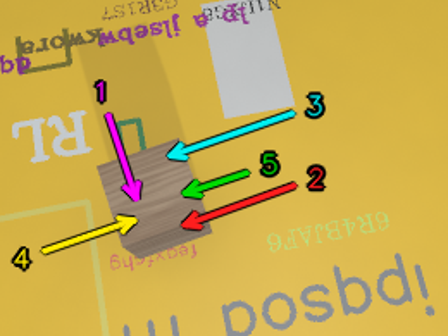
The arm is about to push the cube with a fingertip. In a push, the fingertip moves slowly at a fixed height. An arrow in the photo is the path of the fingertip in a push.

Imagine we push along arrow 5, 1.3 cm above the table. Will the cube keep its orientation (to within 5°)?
Yes.
